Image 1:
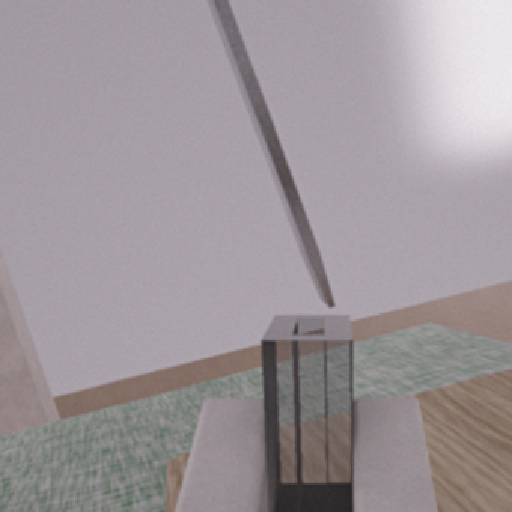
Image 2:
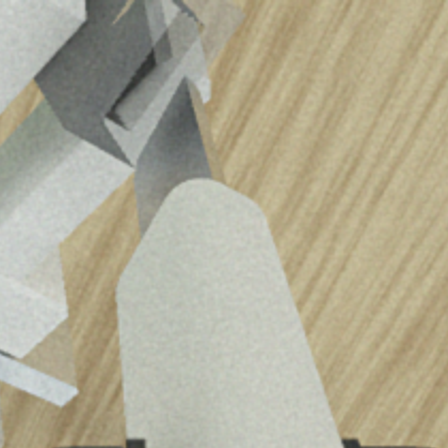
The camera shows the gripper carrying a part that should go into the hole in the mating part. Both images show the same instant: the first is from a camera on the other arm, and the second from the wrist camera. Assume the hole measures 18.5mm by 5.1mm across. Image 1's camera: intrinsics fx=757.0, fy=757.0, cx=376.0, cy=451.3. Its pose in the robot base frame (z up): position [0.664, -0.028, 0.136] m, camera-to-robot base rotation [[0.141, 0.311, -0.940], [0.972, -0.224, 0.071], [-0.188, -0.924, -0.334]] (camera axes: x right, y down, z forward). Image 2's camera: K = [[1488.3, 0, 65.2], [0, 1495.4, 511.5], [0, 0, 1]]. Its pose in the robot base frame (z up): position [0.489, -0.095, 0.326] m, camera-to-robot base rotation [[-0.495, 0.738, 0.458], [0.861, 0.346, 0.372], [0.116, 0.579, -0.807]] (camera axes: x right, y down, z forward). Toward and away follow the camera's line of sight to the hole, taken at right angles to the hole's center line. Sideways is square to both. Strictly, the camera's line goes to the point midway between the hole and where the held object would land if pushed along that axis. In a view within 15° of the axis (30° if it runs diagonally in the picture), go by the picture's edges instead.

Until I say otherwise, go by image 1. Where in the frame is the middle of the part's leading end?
(327, 302)

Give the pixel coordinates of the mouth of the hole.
(309, 326)

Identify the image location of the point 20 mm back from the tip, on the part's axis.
(282, 179)

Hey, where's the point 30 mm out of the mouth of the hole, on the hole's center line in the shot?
(305, 135)

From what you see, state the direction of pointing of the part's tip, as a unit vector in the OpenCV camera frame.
[0.33, 0.89, 0.32]

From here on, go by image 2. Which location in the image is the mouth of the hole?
(154, 72)

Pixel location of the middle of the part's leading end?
(162, 120)

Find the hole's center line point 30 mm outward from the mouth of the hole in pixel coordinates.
(228, 169)

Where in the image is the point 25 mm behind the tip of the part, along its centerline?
(173, 174)

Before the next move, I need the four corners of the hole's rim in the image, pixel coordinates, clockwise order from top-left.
(179, 9), (205, 26), (130, 132), (104, 117)

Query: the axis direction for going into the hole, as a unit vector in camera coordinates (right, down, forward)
[-0.28, -0.63, 0.72]

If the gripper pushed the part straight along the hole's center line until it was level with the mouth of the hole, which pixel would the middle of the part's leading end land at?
(153, 106)

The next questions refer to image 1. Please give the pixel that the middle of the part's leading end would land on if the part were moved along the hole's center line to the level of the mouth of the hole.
(328, 330)

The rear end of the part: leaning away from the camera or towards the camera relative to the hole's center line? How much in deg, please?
0°

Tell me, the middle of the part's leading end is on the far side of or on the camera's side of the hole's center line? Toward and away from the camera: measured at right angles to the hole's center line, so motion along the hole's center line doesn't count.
camera's side

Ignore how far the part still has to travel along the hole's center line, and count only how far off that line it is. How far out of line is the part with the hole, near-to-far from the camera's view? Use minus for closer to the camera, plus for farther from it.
-4.4 mm

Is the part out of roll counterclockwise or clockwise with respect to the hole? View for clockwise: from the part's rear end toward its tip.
counterclockwise

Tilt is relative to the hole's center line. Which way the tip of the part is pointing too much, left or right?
It points too much to the right.

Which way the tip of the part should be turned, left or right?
It should be turned to the left.

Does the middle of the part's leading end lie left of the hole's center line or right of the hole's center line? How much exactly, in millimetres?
3.1 mm right

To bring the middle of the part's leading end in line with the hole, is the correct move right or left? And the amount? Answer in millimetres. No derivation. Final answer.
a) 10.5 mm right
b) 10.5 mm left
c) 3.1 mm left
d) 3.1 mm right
c

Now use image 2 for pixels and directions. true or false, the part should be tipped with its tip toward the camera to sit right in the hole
true

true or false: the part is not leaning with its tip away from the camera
false
